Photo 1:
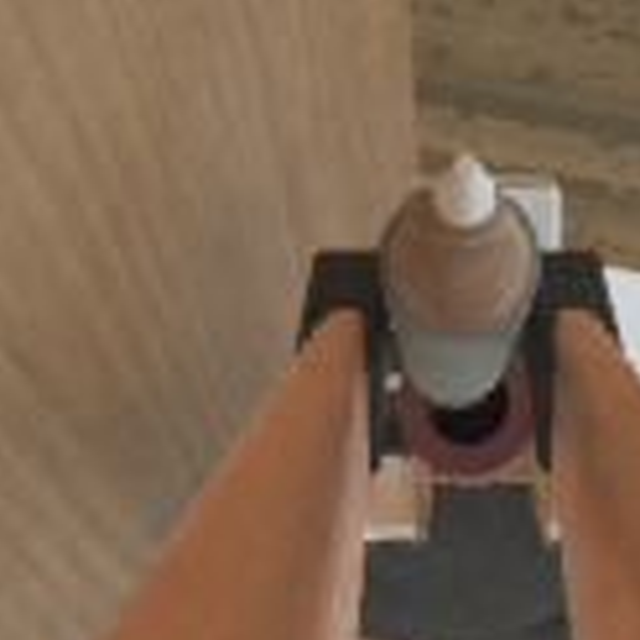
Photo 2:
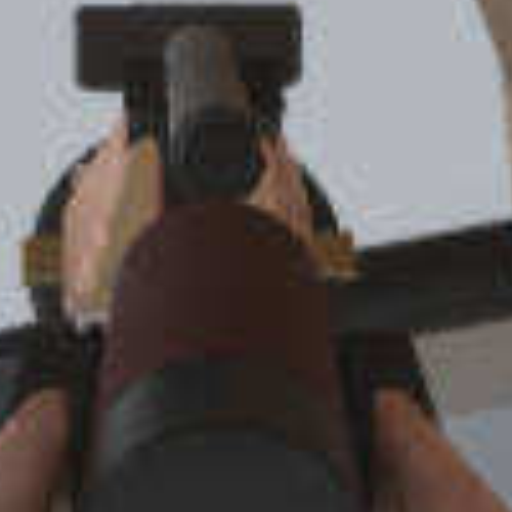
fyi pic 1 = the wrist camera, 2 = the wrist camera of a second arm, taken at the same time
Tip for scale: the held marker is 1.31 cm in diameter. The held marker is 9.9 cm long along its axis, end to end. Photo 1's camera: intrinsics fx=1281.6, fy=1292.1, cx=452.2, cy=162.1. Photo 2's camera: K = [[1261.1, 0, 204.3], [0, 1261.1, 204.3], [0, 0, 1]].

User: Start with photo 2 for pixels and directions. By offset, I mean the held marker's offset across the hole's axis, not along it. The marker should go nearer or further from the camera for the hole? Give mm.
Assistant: Further, 1.8 mm.
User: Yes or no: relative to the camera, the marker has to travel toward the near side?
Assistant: No
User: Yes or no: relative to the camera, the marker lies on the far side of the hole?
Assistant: No
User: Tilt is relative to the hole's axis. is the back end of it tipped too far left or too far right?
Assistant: left
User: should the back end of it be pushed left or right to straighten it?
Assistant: right
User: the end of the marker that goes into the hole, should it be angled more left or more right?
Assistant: left
